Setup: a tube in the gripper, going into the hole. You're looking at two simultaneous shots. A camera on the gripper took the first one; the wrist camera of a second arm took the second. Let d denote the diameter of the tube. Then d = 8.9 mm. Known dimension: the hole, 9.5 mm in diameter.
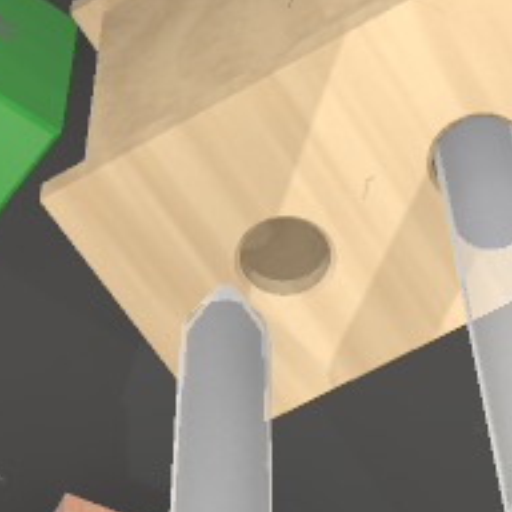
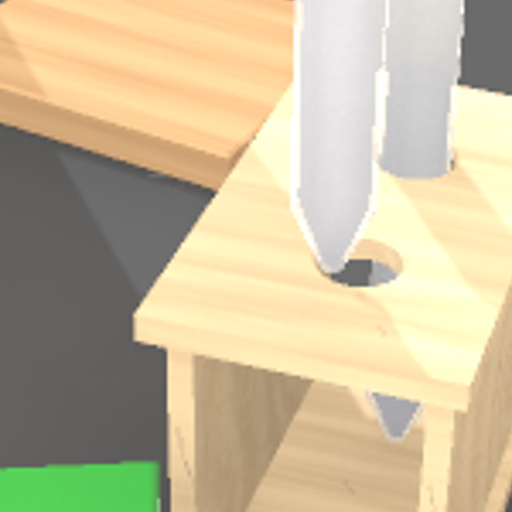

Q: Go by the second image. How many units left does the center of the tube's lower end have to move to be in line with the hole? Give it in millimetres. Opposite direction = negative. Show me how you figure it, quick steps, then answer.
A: Tip at (331, 267), hole at (360, 258)
Gap along the axis ≈ 2.8 mm
Pushed straight in, it lands at (331, 288)
Its miss has a component of 28.2 px left
Scale that way ≈ 9.23 px/mm
Offset = 28.2 / 9.23 = 3.1 mm
=> -3.1
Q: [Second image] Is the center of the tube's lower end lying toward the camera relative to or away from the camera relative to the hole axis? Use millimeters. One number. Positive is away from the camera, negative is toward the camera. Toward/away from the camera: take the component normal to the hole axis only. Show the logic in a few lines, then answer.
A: The second image: tip at (331, 267), hole at (360, 258)
The first image: tip at (225, 292), hole at (285, 260)
Let g be the gap along the axis, d the offset away from the second image's camera, and s the offset to the right in the second image
s ≈ -3.1 mm
In the second image it looks -1.1 mm out along the axis: 0.81 g + 0.58 d + 0.01 s = -1.1
In the first image it looks 2.9 mm out along the axis: 0.53 g - 0.58 d + 0.62 s = 2.9
Solving: g = 2.8 mm, d = -5.8 mm
=> -5.8
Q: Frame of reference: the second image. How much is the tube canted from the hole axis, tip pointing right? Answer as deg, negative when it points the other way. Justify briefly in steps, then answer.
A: Tip at (331, 267)
20 mm back along its center line: (337, 107)
If it were straight, that would be at (338, 105)
The difference has a component of 0.4 px left
At about 10.04 px/mm, that's 0.4 / 10.04 = 0.0 mm
Its rear end leans asin(0.0 / 20) = 0° that way
=> 0
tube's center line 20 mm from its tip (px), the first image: (223, 411)
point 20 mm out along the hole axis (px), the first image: (291, 373)
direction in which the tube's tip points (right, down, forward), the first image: [0.00, -0.53, 0.85]
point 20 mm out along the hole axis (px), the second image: (368, 102)
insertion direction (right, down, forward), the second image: [-0.10, 0.82, 0.57]
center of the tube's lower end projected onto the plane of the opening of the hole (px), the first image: (225, 277)
